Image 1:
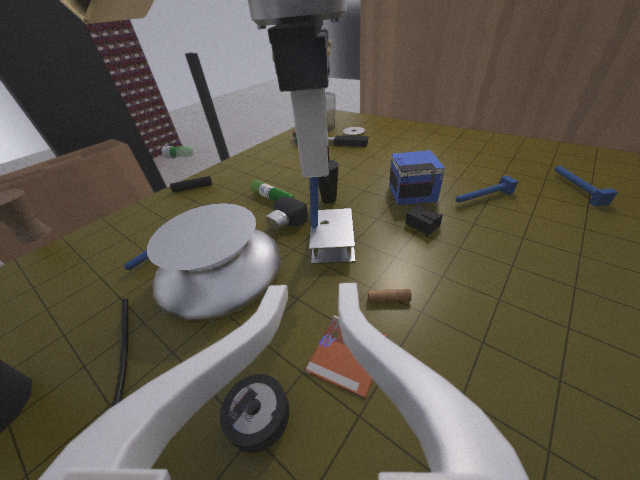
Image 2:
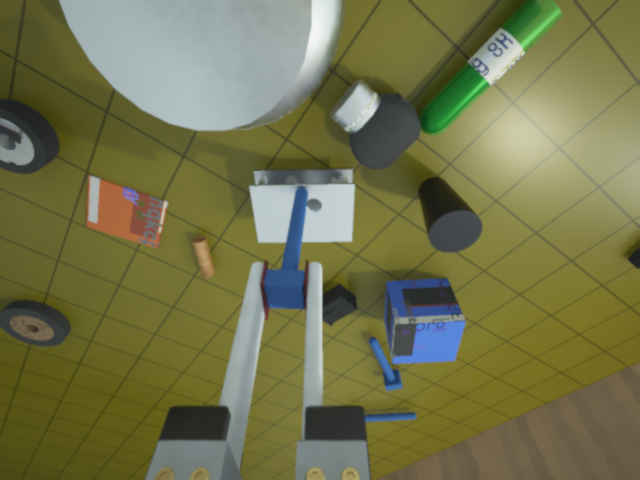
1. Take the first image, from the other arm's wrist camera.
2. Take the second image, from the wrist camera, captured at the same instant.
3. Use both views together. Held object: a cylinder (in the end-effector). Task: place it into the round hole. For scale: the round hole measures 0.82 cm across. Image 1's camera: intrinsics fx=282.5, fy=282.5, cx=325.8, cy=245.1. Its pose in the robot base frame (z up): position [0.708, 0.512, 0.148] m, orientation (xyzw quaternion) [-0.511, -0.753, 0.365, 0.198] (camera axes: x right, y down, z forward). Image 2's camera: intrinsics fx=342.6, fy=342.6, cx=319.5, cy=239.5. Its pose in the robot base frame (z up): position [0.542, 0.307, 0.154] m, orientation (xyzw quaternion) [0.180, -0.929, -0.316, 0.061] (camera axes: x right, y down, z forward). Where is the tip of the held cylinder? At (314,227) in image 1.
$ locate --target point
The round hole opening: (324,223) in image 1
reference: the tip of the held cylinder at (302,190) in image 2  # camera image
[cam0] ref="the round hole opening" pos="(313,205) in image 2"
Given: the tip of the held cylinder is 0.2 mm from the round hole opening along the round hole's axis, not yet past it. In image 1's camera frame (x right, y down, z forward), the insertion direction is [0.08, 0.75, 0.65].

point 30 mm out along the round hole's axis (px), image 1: (322,196)
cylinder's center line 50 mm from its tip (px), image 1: (313,182)
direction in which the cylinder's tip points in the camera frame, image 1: [-0.03, 0.71, 0.70]
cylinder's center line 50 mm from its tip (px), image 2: (292,252)
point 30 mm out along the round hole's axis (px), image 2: (312,236)
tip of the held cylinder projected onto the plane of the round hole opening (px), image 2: (302,190)
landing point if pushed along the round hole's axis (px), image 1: (314,227)
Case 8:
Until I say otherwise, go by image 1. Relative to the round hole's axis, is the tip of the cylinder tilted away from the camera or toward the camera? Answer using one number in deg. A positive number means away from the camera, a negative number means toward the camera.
+4
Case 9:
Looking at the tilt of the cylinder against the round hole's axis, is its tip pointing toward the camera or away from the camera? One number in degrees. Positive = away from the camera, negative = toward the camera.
+4
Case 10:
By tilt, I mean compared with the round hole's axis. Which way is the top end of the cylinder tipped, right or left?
It's tipped right.
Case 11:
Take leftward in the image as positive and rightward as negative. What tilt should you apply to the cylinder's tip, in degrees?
-5°
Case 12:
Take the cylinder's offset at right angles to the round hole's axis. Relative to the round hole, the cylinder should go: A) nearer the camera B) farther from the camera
B
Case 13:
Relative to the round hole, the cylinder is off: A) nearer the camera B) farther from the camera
A
